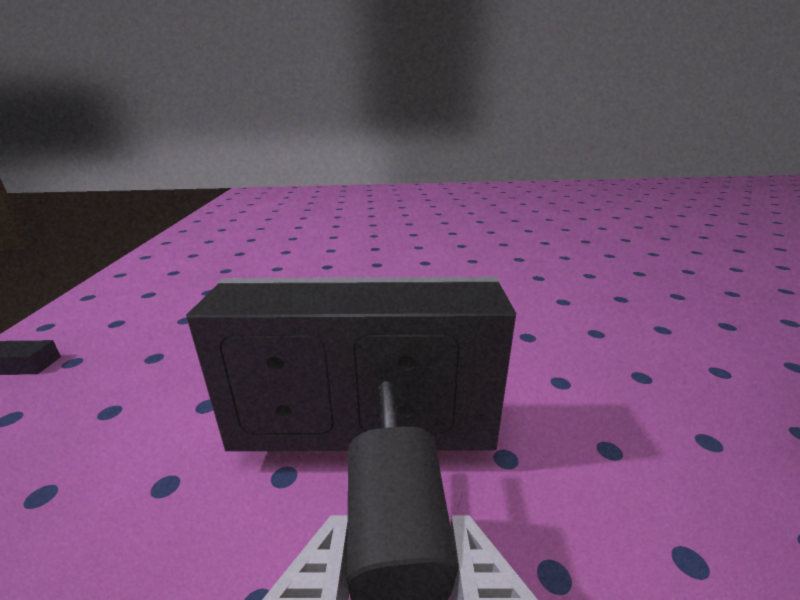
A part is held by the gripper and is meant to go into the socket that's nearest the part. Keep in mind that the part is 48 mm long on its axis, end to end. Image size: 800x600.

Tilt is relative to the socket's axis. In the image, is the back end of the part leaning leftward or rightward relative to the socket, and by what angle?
Rightward, 5.6°
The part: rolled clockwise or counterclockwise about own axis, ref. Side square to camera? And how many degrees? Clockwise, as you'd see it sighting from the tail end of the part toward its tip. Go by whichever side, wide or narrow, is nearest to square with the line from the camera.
Clockwise, 2.4°
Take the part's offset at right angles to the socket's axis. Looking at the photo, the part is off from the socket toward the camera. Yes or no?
No
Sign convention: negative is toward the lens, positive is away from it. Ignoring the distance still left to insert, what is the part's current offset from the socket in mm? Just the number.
3.1
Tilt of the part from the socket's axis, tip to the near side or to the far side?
Near side
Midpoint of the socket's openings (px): (406, 387)
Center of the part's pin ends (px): (387, 405)
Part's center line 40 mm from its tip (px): (399, 548)
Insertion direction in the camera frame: [0.00, -0.45, 0.89]
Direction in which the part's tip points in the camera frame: [-0.10, -0.61, 0.79]
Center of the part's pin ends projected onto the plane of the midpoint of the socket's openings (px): (387, 395)
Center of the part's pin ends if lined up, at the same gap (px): (406, 397)
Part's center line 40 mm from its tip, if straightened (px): (381, 531)
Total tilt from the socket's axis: 12.5°
